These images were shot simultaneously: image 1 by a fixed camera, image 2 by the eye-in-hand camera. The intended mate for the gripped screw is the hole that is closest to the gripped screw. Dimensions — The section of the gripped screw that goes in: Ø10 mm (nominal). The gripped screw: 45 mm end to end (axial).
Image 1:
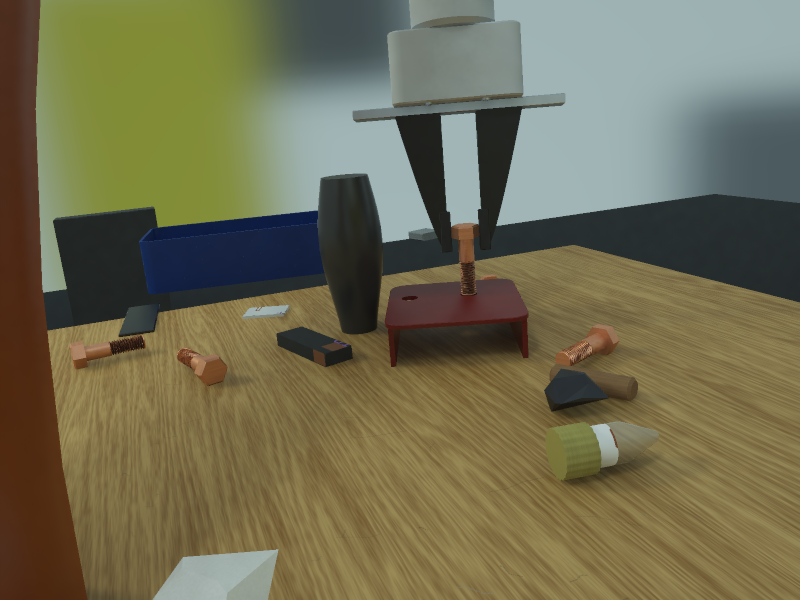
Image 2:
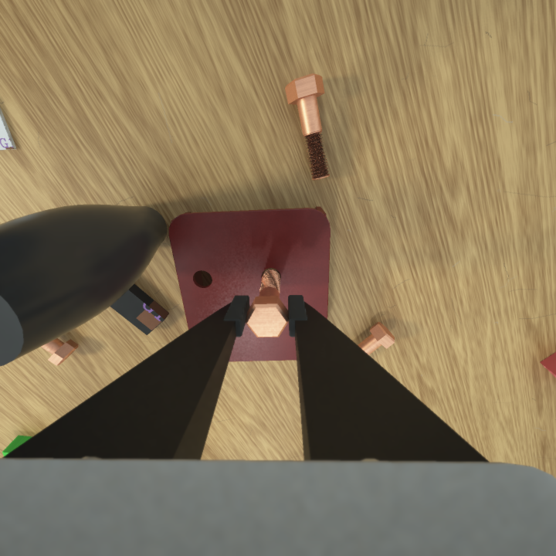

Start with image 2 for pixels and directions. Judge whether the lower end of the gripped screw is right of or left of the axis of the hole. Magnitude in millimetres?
0 mm
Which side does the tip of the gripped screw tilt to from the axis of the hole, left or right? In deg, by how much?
0.0°
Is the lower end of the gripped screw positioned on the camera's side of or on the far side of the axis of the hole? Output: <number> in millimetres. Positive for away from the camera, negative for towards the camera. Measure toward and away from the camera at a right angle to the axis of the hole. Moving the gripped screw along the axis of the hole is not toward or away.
0
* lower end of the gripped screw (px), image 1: (468, 293)
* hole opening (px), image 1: (468, 294)
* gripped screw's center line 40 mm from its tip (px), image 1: (465, 232)
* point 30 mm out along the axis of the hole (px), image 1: (466, 248)
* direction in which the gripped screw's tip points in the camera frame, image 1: [0.08, 0.96, 0.25]
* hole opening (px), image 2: (271, 277)
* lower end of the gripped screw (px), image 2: (271, 277)
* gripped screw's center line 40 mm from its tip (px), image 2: (267, 315)
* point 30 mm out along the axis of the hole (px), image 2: (268, 303)
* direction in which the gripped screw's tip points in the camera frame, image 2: [0.02, -0.40, 0.92]
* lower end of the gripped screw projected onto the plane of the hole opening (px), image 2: (271, 277)
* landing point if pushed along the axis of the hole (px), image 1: (468, 294)
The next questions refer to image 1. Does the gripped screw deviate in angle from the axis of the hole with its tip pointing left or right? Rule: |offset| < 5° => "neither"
neither
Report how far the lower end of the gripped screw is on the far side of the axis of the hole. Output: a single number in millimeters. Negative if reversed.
0
